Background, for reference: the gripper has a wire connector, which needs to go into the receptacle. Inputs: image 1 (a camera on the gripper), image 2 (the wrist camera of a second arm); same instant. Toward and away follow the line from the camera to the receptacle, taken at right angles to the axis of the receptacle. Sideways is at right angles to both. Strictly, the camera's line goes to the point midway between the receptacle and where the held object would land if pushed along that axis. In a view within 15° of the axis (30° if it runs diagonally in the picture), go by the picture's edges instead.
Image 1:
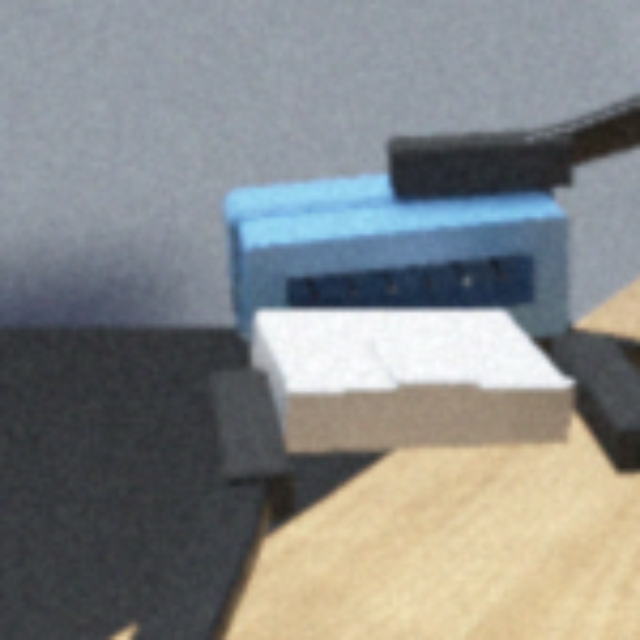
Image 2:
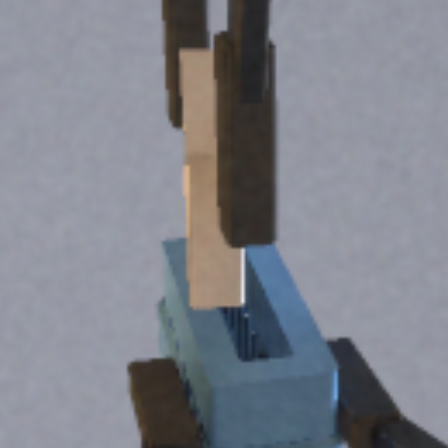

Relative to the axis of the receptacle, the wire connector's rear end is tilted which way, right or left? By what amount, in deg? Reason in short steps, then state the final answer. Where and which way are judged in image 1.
Leading end at (380, 337)
20 mm back along its center line: (418, 394)
If it were straight, that would be at (406, 396)
The difference has a component of 11.6 px right
At about 7.28 px/mm, that's 11.6 / 7.28 = 1.6 mm
Its rear end leans asin(1.6 / 20) = 5° that way, so its leading end points left
=> 5° right

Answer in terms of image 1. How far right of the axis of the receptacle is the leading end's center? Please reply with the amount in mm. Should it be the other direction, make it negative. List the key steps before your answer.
Leading end at (380, 337), receptacle at (412, 291)
Gap along the axis ≈ 7.5 mm
Pushed straight in, it lands at (371, 318)
Its miss has a component of 49.0 px left
Scale that way ≈ 6.47 px/mm
Offset = 49.0 / 6.47 = 7.6 mm
=> -7.6

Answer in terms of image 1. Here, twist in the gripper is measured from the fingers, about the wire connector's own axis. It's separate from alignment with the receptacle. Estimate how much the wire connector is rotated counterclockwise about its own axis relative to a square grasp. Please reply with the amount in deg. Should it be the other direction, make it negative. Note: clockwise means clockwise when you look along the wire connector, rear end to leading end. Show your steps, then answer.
Across its leading end, its midline runs from (252, 338) to (501, 336)
Square in the fingers, that would run from (252, 356) to (502, 319)
So it's rolled about 8° clockwise
=> -8

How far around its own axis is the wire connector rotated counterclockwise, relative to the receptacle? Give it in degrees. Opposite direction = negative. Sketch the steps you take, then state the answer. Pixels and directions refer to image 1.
Across its leading end, its midline runs from (252, 338) to (501, 336)
Matched to the receptacle, that would run from (252, 356) to (502, 319)
So it's rolled about 8° clockwise
=> -8

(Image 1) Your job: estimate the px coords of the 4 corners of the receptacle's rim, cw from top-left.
(285, 278), (535, 252), (534, 304), (288, 330)

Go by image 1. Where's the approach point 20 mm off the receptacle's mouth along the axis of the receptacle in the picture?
(441, 344)

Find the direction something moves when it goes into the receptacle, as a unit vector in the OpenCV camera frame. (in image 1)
[-0.05, -0.35, 0.94]

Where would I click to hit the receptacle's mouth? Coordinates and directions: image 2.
(242, 298)

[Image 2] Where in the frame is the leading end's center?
(212, 244)

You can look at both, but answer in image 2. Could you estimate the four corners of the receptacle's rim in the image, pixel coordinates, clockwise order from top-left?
(196, 250), (243, 246), (295, 356), (240, 362)

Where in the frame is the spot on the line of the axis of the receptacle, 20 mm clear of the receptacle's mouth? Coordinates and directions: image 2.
(241, 189)

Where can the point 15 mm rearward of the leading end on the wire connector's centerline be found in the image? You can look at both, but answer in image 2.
(211, 165)

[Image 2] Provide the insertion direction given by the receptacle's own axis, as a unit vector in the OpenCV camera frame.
[0.08, 0.87, 0.49]

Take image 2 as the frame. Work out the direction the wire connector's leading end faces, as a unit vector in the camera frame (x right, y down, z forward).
[0.07, 0.83, 0.56]

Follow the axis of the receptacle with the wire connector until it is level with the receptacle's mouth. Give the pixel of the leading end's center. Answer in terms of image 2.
(213, 282)

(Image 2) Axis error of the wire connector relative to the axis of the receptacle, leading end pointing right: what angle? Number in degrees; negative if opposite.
-1

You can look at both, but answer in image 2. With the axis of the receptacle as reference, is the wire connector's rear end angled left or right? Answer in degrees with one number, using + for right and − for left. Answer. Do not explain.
1
